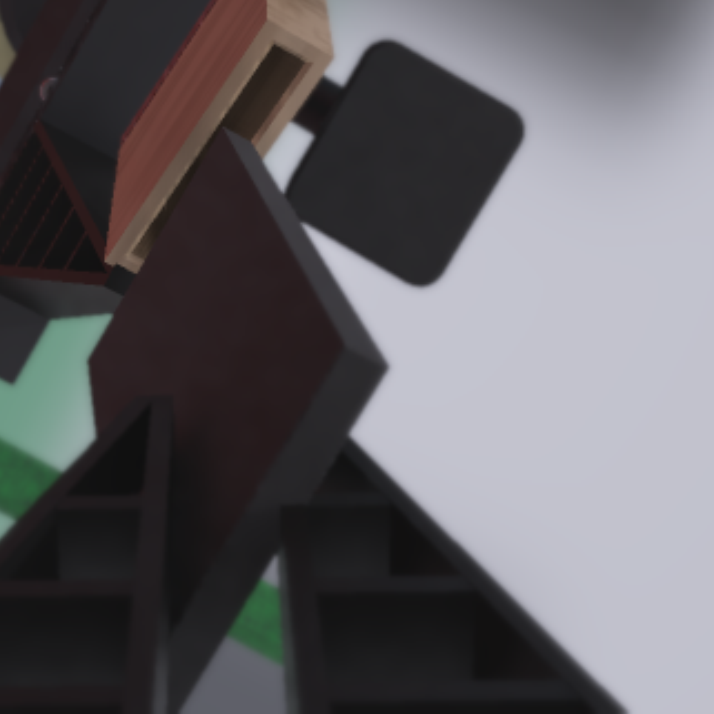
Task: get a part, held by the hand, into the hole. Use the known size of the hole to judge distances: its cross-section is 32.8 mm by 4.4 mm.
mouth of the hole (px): (215, 162)
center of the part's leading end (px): (168, 251)
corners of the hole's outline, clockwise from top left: (273, 45), (306, 64), (161, 272), (130, 256)
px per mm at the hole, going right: 8.4
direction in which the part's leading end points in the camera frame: [-0.12, -0.21, 0.97]
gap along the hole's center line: 5.5 mm
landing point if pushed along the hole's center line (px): (169, 228)
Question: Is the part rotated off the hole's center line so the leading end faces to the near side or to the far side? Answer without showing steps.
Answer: far side
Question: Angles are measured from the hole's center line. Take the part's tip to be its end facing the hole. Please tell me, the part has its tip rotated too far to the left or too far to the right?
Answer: Too far to the left.
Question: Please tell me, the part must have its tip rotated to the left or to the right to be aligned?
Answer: To the right.
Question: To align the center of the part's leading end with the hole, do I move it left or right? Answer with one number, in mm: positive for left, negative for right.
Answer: -5.2
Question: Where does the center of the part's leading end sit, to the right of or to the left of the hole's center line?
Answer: left
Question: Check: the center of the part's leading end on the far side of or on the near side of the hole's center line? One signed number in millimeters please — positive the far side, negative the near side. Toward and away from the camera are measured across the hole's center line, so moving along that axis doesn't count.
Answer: 9.2
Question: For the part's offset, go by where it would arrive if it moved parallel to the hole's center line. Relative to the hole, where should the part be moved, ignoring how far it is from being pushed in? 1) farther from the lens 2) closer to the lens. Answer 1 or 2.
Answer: 2
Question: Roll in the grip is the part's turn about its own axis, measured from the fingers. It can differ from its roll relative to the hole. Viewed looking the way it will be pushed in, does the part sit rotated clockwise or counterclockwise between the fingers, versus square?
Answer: clockwise
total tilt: 15°
